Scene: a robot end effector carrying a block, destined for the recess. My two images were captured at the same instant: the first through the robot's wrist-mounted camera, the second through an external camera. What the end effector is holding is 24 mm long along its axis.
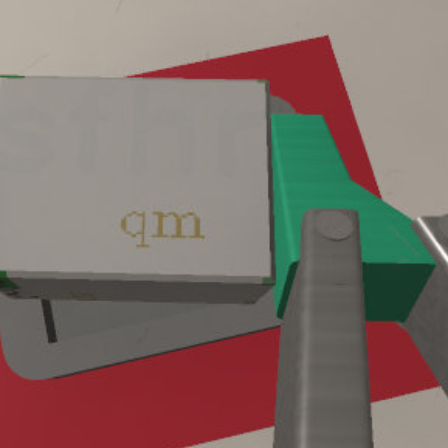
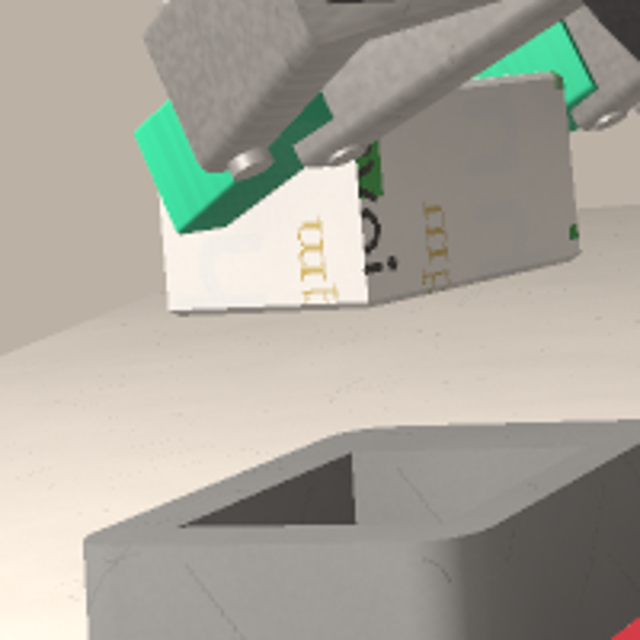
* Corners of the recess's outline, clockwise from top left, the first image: x=21, y=188, x=218, y=145, x=258, y=295, x=48, y=343
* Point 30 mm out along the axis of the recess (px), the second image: x=378, y=238
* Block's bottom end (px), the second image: x=382, y=287
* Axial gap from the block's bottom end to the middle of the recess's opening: 23.9 mm
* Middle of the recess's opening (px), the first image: x=137, y=240
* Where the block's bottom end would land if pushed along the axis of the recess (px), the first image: x=138, y=240
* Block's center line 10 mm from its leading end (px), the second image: x=375, y=206

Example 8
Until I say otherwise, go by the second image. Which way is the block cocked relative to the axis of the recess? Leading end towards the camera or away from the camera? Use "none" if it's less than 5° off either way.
none

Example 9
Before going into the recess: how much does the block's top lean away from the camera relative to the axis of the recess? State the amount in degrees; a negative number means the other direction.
1
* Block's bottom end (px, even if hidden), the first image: x=135, y=215
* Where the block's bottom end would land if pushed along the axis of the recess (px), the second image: x=395, y=484
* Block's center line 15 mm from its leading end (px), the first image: x=131, y=190

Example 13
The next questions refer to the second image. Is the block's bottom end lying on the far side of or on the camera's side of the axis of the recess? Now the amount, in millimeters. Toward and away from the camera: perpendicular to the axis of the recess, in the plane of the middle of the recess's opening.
0.2 mm to the far side
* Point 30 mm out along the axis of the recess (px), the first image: x=133, y=207
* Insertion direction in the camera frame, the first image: [0.00, 0.28, 0.96]

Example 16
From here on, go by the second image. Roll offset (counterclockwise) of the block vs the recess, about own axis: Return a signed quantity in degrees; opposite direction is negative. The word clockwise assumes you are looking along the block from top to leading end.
-14
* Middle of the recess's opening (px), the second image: x=394, y=484
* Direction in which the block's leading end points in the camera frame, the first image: [0.01, 0.30, 0.95]
